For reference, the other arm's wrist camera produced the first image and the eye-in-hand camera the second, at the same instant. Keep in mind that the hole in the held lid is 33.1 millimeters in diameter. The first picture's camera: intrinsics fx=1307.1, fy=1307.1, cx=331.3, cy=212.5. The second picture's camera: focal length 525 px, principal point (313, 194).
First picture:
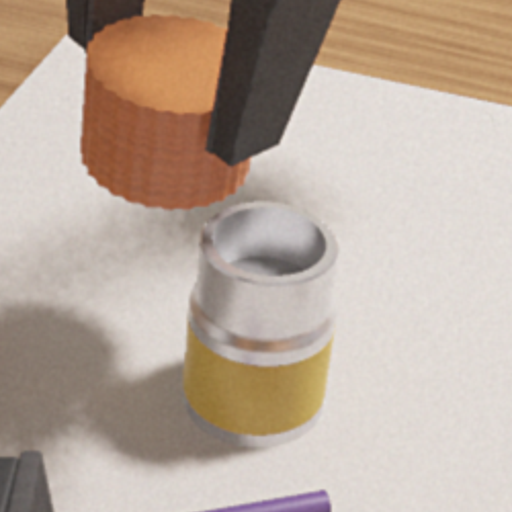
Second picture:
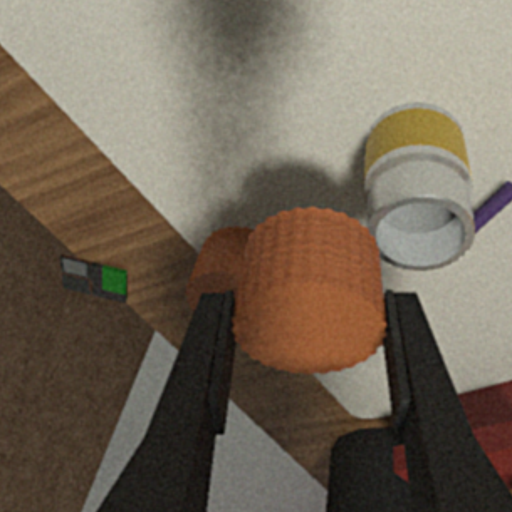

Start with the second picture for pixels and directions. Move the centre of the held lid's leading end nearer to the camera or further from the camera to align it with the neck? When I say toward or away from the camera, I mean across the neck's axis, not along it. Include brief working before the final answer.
The second picture: leading end at (311, 257), neck at (420, 236)
The first picture: leading end at (165, 156), neck at (269, 240)
Let g be the gap along the axis, d the offset away from the second picture's camera, and s the offset to the right in the second picture
s ≈ -30.9 mm
In the second picture it looks 4.7 mm out along the axis: 0.7 g + 0.71 d + 0.1 s = 4.7
In the first picture it looks 16.8 mm out along the axis: 0.8 g - 0.46 d - 0.38 s = 16.8
Solving: g = 8.1 mm, d = 3.0 mm
=> Nearer
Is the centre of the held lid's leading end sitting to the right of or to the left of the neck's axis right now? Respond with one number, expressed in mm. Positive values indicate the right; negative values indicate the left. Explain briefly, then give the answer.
Leading end at (311, 257), neck at (420, 236)
Gap along the axis ≈ 8.0 mm
Pushed straight on, it lands at (314, 237)
Its miss has a component of 104.9 px to the left
Scale that way ≈ 3.4 px/mm
Offset = 104.9 / 3.4 = 30.9 mm
=> -30.9
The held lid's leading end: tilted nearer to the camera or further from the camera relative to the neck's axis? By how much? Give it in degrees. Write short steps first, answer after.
Leading end at (311, 257)
20 mm back along its center line: (309, 313)
If it were straight, that would be at (303, 312)
The difference has a component of 0.2 px further from the camera
At about 2.39 px/mm, that's 0.2 / 2.39 = 0.1 mm
Its tail end leans asin(0.1 / 20) = 0° that way
=> 0°
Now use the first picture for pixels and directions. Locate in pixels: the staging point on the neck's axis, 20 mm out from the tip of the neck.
(277, 166)
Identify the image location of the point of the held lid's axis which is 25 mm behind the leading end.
(176, 65)
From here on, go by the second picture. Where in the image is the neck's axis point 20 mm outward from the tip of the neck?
(423, 289)
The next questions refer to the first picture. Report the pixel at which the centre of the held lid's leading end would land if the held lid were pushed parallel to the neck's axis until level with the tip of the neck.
(164, 185)
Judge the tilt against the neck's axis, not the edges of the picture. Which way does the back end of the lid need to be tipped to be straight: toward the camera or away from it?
The back end needs to be tipped away from the camera.
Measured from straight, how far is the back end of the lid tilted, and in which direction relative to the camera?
4°, toward the camera
